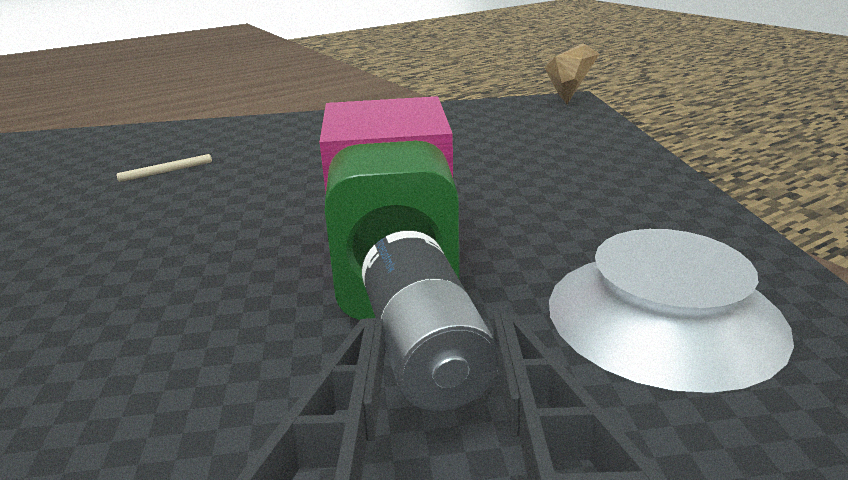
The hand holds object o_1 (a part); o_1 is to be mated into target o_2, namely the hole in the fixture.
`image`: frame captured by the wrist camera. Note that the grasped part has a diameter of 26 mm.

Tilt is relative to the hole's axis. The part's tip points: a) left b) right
a
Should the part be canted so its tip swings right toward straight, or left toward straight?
Right
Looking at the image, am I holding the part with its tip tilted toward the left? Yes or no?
Yes
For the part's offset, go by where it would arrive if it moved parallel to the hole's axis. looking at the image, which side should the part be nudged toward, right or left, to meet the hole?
left
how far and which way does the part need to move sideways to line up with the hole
2.0 mm left
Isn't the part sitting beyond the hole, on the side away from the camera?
Yes
